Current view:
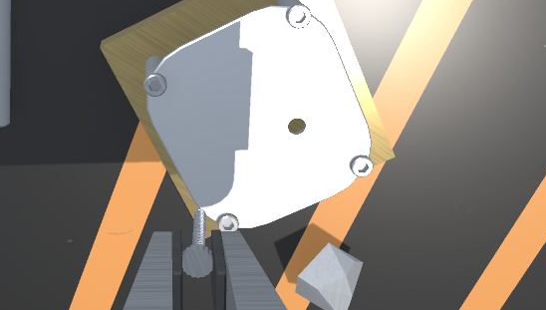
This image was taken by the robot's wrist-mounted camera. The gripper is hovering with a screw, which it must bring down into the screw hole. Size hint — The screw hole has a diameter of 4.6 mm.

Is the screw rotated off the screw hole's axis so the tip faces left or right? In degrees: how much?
4 deg right
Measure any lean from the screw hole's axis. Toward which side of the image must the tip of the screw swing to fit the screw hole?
Left
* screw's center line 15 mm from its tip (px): [198, 242]
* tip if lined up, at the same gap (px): [305, 142]
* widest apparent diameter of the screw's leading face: 12 px
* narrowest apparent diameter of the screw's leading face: 10 px
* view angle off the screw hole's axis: 25 deg
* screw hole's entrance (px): [296, 126]
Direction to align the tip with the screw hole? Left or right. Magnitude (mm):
29 mm right
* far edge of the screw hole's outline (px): [298, 134]
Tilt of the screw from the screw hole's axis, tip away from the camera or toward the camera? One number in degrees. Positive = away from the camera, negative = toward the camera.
4
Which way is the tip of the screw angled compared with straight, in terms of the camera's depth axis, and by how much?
Away from the camera, 4°
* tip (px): [200, 214]
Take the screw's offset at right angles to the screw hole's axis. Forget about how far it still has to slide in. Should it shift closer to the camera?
Yes
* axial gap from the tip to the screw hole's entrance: 11 mm
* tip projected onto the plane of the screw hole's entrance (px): [197, 194]
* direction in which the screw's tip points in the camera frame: [0.08, -0.36, 0.93]
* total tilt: 6 deg
